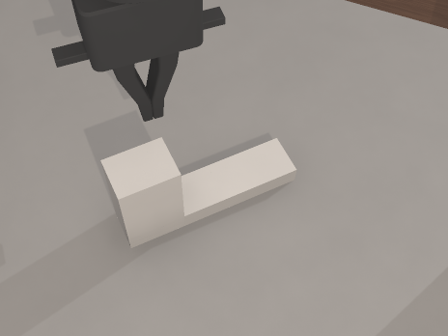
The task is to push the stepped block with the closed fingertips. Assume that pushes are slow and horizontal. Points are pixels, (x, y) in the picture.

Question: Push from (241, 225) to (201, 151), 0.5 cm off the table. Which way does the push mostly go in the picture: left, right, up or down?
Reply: up

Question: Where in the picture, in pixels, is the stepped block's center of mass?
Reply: (173, 190)

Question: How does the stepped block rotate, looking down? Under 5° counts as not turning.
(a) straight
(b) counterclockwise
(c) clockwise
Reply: b
